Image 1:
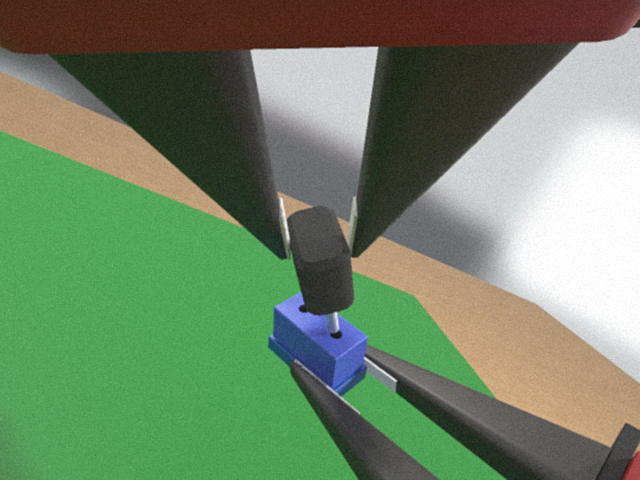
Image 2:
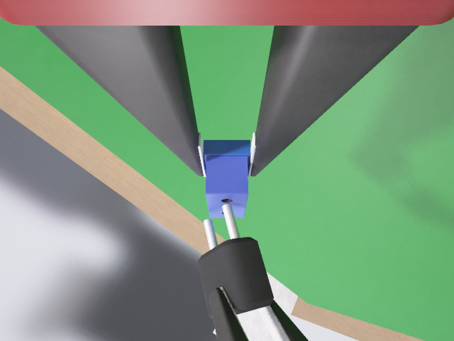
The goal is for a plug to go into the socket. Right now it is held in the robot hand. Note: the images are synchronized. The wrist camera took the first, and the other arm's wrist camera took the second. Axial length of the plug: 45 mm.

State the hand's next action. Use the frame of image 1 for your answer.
Swing the plug's tail end 9° to the right and 11° further from the camera, pivoting on its tip. Twist it 31° anticlockwise, as seen from its tail end. Shift the plug 3.0 mm to the left and 4.0 mm nearer to the camera. Then push it straight in.
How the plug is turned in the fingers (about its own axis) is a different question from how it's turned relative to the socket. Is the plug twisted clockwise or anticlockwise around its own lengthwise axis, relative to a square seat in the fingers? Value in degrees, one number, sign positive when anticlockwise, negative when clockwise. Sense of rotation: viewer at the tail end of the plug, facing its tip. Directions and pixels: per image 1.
12
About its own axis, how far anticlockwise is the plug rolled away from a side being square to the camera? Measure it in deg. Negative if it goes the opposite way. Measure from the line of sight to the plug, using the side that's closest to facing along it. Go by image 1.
7
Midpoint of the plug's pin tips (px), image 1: [327, 310]
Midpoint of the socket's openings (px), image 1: [319, 321]
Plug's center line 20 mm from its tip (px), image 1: [323, 279]
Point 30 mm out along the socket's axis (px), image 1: [325, 263]
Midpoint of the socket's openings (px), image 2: [226, 207]
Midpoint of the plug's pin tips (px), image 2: [216, 212]
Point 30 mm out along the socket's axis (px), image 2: [226, 272]
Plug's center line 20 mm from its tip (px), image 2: [226, 253]
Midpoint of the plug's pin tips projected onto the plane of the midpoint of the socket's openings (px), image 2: [216, 207]
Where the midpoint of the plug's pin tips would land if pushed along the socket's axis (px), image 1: [327, 315]
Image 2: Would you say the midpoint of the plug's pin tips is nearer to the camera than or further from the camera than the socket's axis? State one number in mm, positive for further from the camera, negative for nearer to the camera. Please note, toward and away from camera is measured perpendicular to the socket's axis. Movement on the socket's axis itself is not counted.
0.5
